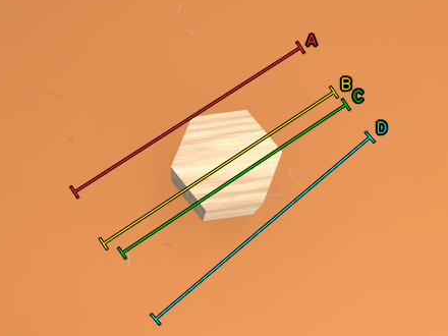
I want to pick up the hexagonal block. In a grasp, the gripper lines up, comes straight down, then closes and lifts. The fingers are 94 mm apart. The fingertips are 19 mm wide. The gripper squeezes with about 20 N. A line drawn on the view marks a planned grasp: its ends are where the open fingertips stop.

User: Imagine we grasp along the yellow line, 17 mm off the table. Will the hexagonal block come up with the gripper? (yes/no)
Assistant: yes
